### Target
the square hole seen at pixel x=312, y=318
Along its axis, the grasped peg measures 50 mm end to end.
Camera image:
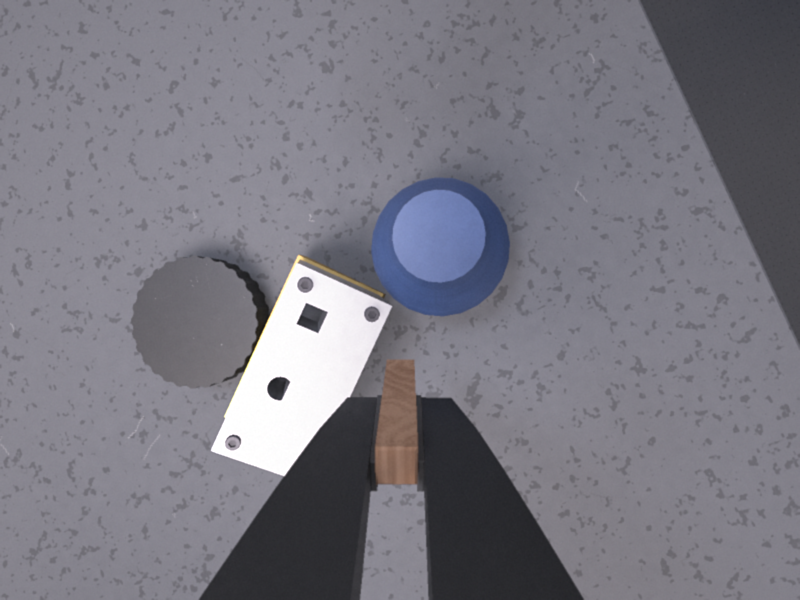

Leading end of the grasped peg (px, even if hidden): [400, 371]
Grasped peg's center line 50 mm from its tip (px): [396, 466]
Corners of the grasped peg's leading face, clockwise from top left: [388, 360], [412, 360], [412, 383], [388, 382]
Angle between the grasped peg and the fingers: 7°
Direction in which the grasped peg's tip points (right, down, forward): [0.02, -0.22, 0.98]
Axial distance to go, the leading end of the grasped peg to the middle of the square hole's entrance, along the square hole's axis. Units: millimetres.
Can't tell exactly from nearly end-on: probably 19 to 36 mm. A look from the side would settle it.
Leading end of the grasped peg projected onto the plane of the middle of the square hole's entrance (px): [386, 349]
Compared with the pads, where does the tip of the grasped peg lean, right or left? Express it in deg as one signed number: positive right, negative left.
0
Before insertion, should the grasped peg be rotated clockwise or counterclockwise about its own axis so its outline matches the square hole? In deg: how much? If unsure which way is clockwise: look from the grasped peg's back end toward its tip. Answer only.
Clockwise, 26°
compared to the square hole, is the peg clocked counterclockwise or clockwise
counterclockwise
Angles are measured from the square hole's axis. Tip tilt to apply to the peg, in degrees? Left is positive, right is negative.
+11°
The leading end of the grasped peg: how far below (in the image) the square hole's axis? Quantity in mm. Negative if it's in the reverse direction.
12.4
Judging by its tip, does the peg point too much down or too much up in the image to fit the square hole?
up
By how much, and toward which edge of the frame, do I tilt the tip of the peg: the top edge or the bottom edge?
5° toward the bottom edge
